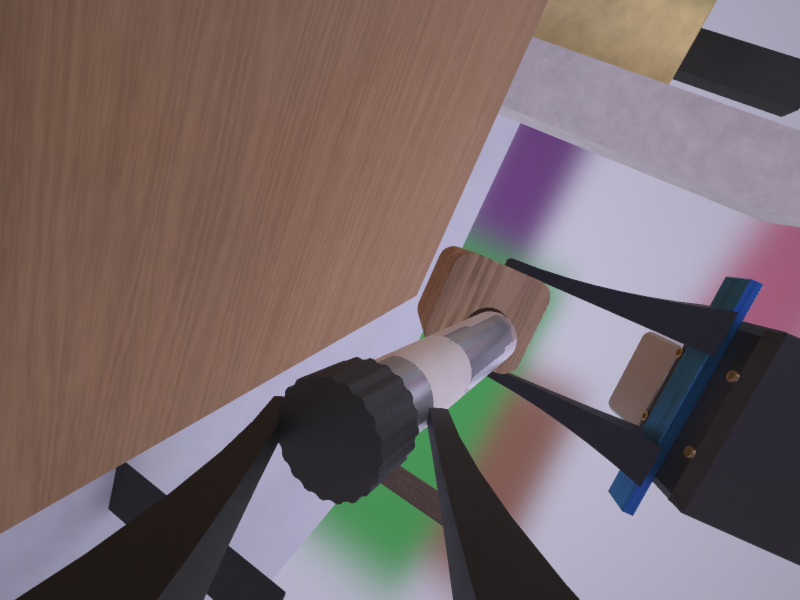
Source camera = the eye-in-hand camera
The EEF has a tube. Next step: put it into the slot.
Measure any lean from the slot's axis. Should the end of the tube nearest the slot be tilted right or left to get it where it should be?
left
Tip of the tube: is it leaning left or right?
Right.
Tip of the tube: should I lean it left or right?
Left.
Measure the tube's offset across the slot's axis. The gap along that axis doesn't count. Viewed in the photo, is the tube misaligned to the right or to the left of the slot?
Left
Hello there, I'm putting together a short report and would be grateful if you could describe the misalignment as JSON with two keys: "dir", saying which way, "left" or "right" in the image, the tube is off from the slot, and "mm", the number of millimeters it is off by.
{"dir": "left", "mm": 2}
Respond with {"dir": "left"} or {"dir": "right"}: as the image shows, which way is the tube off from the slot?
{"dir": "left"}
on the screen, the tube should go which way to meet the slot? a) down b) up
a
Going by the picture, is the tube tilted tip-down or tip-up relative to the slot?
tip-down
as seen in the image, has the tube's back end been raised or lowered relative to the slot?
it's been raised.
